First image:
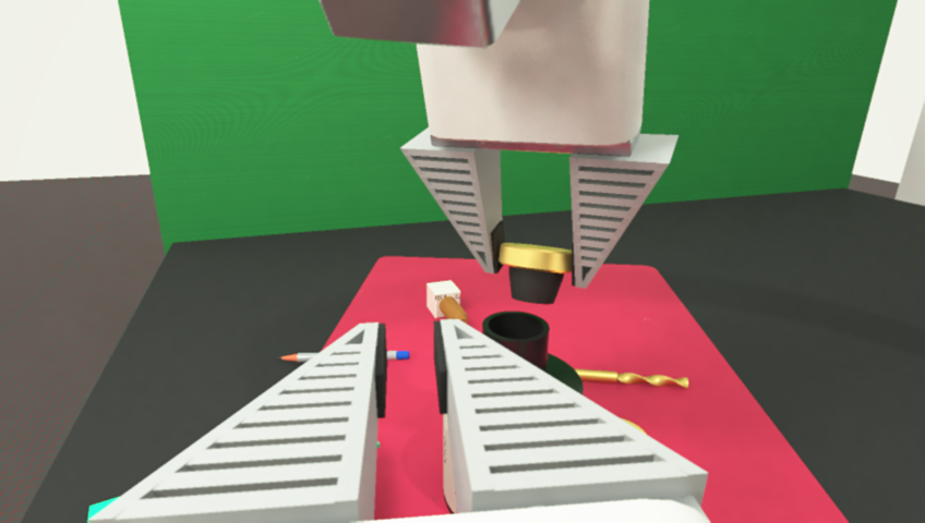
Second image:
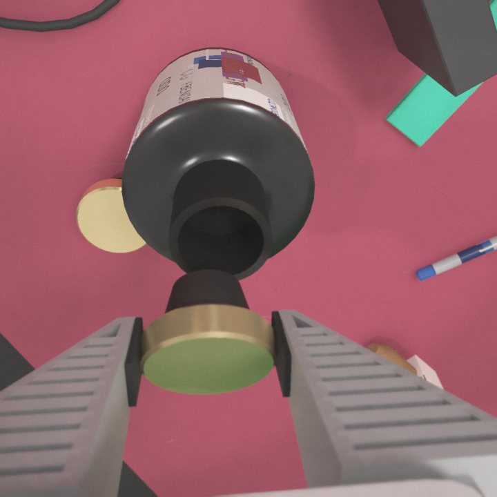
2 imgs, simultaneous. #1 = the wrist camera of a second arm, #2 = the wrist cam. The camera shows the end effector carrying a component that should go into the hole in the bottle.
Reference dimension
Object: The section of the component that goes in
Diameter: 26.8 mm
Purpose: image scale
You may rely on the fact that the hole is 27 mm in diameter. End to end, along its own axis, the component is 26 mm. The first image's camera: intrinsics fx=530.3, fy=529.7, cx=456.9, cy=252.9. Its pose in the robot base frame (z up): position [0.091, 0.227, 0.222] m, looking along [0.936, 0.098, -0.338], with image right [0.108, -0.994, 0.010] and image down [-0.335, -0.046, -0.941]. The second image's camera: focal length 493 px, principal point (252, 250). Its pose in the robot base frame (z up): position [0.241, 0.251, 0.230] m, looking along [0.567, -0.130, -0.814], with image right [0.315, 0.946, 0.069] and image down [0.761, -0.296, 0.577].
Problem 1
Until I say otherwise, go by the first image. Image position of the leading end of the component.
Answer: (532, 300)
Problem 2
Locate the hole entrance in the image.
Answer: (515, 325)
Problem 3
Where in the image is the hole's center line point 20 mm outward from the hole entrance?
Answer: (517, 287)
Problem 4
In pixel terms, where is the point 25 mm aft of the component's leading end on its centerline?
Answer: (538, 249)
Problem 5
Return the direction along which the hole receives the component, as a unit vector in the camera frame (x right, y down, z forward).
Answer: [-0.01, 0.94, 0.34]
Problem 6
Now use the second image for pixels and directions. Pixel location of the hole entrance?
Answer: (221, 243)
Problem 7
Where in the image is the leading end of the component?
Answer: (206, 289)
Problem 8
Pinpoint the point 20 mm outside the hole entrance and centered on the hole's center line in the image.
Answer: (222, 283)
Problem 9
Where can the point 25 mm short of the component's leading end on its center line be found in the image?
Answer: (209, 365)
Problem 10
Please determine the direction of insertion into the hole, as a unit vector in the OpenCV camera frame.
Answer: [-0.07, -0.58, 0.81]
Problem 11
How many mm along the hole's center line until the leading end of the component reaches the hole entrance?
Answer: 11 mm
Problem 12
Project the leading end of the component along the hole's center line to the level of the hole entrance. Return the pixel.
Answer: (207, 268)
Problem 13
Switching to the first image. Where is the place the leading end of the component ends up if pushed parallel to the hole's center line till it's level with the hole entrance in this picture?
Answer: (531, 319)
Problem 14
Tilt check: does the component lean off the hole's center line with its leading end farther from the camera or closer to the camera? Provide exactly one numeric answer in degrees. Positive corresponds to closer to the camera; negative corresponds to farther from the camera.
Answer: 16
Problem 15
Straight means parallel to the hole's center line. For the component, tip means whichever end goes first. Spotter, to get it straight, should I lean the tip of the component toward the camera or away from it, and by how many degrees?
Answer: Away from the camera, 16°
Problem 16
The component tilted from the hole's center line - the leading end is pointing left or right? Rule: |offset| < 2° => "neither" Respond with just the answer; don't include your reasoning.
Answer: Left
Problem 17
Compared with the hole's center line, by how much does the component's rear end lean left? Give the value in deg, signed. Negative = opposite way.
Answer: -3
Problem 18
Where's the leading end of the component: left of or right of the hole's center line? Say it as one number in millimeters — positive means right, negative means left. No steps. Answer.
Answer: 8
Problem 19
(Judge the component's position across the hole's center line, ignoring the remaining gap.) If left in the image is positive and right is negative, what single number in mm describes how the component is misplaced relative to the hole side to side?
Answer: -8 mm
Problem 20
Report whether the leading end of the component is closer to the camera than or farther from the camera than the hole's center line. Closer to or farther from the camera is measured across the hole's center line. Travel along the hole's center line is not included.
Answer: Farther
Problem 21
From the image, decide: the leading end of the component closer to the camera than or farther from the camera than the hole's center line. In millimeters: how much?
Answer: Farther, 8 mm
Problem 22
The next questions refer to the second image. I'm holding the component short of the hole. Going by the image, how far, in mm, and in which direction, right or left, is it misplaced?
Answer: 5 mm, left
